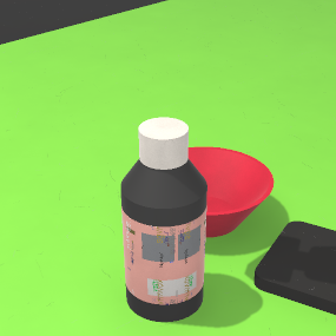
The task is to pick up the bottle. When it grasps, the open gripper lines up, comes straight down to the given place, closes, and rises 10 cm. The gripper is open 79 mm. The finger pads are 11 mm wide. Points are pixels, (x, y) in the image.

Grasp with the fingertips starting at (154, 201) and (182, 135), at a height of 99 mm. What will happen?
It's held firmly, and lifts cleanly.
